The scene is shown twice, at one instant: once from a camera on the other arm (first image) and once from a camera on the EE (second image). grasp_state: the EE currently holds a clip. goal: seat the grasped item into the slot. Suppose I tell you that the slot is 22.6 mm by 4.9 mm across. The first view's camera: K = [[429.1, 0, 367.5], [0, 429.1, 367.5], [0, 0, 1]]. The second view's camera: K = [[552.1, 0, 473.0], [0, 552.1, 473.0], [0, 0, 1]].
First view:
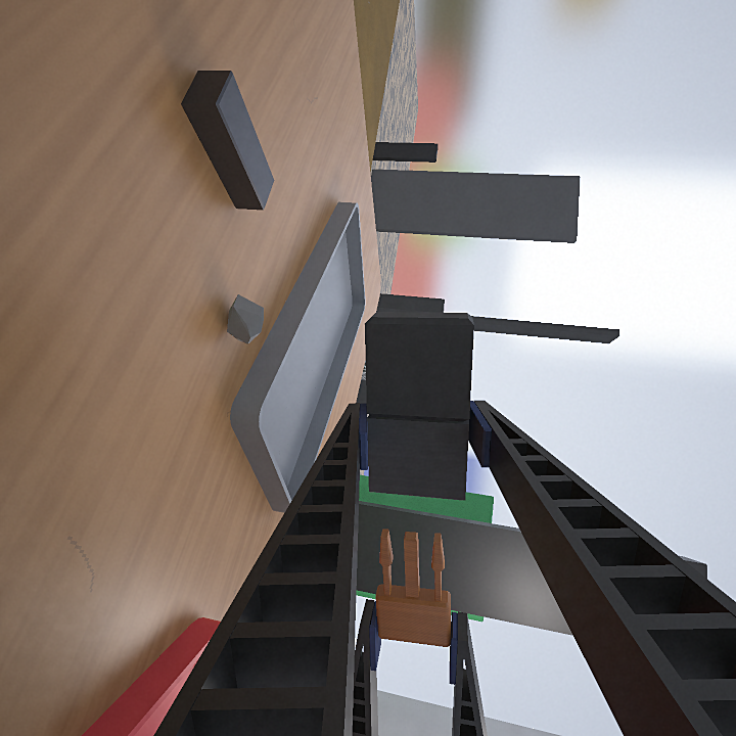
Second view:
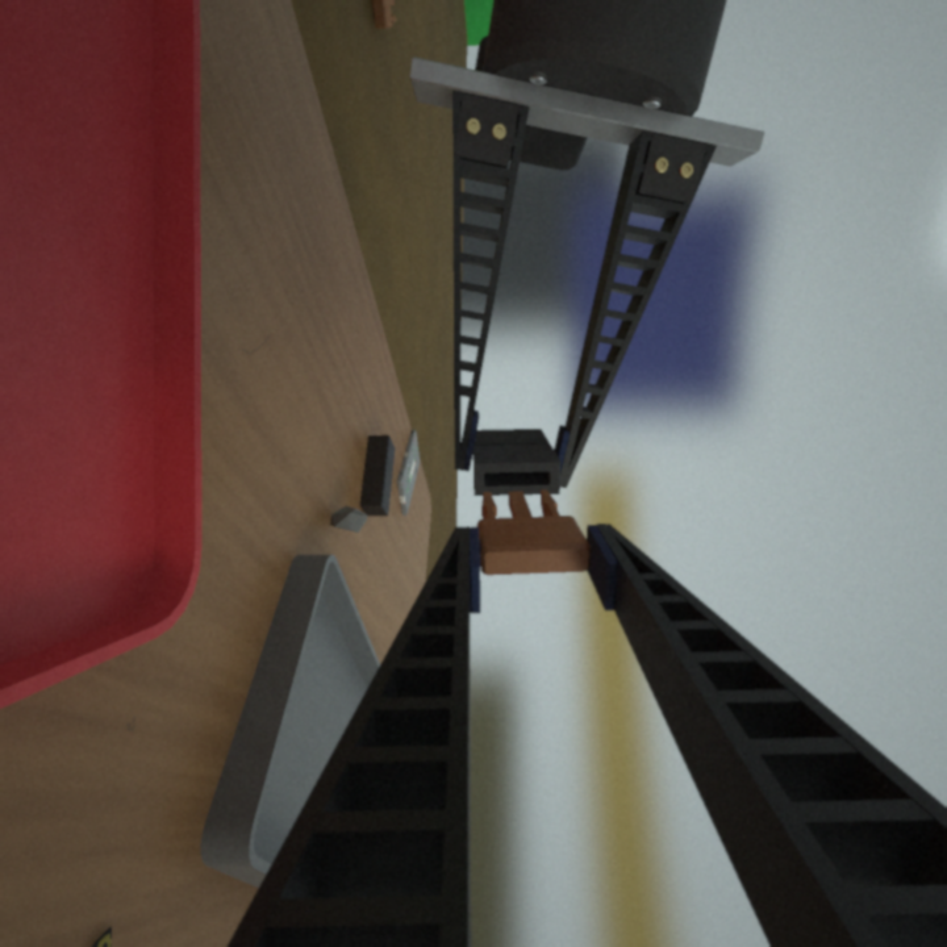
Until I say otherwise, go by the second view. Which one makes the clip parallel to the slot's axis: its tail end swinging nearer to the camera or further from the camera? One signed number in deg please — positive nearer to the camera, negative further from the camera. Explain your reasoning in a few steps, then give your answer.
If it were straight, the clip would be seen about 20° from end-on
It's seen about 21° from end-on
Its tail end leans 21 - 20 = 1° further from the camera, so its tip points nearer to the camera
=> +1
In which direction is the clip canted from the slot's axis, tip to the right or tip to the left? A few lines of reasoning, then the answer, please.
Tip at (515, 497)
30 mm back along its center line: (528, 537)
If it were straight, that would be at (524, 535)
The difference has a component of 3.5 px to the right
At about 3.93 px/mm, that's 3.5 / 3.93 = 0.9 mm
Its tail end leans asin(0.9 / 30) = 2° that way, so its tip points to the left
=> left
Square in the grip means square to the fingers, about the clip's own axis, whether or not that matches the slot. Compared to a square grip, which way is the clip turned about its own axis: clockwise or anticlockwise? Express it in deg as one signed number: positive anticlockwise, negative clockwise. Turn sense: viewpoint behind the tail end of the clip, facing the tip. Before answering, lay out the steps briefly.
Across its tip, its midline runs from (483, 498) to (547, 496)
Square in the fingers, that would run from (483, 498) to (547, 496)
So it's rolled about 0°
=> 0
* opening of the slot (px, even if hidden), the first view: (417, 486)
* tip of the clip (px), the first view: (410, 535)
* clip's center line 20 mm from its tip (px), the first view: (412, 583)
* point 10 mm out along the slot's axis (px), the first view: (417, 513)
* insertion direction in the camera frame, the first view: [-0.02, -0.96, -0.29]
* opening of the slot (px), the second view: (517, 479)
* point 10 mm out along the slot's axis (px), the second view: (519, 488)
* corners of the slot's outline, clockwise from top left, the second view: (483, 472), (550, 471), (550, 485), (483, 486)
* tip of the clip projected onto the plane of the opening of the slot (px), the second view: (511, 479)
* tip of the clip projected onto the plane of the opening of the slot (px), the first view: (411, 485)
